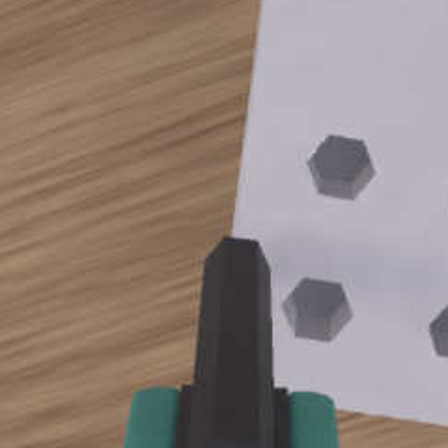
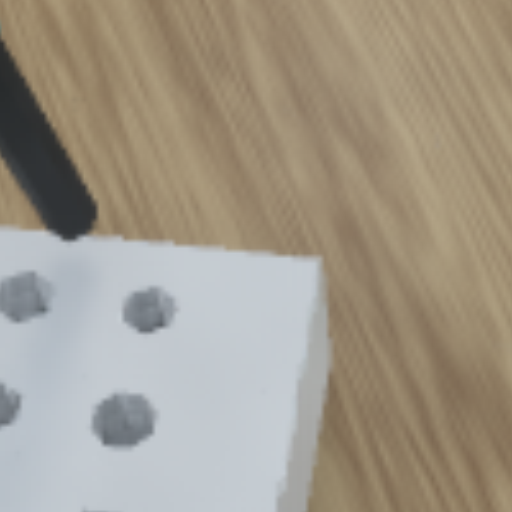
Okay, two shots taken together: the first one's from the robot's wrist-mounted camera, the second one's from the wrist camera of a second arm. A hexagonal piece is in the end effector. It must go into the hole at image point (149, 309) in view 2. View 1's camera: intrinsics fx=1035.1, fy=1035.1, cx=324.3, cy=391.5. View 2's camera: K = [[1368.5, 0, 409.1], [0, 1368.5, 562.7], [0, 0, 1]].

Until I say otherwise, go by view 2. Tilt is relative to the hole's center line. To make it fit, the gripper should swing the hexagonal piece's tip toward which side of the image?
Left

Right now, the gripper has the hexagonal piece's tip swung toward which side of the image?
Right

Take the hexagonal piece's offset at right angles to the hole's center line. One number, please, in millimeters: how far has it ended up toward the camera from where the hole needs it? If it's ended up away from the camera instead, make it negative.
-21.3 mm

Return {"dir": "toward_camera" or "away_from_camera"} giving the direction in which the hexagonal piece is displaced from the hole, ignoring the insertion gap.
{"dir": "away_from_camera"}

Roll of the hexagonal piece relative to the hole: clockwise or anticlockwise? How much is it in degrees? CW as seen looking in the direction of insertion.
0 degrees

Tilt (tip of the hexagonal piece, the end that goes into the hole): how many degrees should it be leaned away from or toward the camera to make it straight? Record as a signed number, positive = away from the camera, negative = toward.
-2°

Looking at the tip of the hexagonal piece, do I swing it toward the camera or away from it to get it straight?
Toward
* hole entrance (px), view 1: [341, 168]
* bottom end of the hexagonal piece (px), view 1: [237, 264]
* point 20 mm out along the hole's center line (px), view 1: [341, 196]
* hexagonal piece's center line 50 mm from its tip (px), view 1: [232, 427]
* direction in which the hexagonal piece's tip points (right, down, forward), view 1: [-0.06, -0.53, 0.85]
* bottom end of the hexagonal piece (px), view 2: [73, 219]
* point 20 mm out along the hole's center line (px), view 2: [132, 249]
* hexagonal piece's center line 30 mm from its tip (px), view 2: [17, 127]
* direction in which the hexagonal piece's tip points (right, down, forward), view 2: [0.12, 0.33, 0.94]
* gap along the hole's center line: 7.4 mm
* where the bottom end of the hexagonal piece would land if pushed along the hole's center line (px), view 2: [80, 241]
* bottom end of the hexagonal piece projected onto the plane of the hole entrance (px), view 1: [241, 251]
